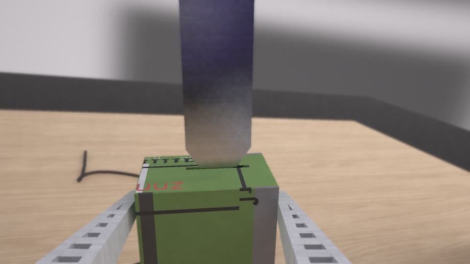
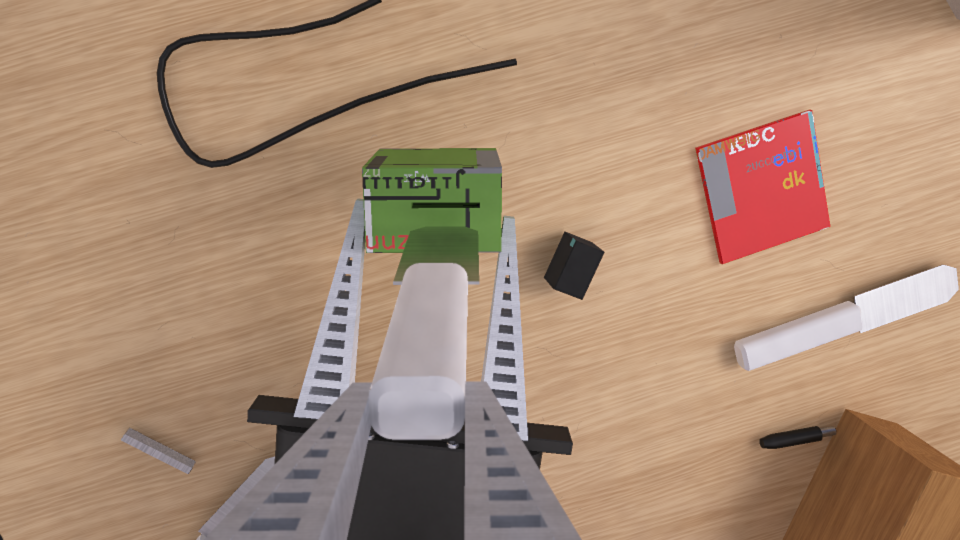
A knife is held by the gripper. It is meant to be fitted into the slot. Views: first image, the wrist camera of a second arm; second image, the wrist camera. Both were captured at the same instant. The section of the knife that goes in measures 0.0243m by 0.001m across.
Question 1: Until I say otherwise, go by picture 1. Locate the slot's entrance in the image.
(217, 167)
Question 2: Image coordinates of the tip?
(218, 167)
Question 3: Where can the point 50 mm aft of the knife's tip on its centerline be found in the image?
(217, 30)
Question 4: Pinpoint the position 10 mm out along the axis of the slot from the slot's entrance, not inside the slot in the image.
(217, 144)
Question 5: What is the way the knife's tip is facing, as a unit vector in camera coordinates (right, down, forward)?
[-0.01, 0.94, 0.34]
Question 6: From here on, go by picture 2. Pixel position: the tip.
(445, 226)
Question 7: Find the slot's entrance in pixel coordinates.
(445, 205)
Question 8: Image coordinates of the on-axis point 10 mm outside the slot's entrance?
(445, 210)
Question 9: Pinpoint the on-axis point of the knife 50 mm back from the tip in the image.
(438, 267)
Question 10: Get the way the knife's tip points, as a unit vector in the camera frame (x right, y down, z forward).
[-0.01, -0.30, 0.95]
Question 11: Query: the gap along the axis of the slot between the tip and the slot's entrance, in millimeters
3.6 mm
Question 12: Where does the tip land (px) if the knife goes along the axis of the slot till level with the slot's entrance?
(445, 224)
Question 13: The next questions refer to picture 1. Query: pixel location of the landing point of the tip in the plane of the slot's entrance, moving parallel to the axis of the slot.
(218, 175)
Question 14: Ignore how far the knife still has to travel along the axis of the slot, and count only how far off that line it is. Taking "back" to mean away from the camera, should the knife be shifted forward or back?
back
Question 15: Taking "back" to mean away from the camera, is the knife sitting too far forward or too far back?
too far forward
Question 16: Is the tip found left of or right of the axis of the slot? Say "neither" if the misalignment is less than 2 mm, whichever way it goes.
neither
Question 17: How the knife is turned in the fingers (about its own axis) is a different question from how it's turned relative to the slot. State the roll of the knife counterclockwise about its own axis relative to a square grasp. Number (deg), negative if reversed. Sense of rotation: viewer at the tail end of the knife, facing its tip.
0
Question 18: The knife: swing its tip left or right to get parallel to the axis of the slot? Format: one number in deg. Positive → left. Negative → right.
1
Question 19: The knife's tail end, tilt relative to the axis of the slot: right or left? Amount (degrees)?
Left, 1 degree
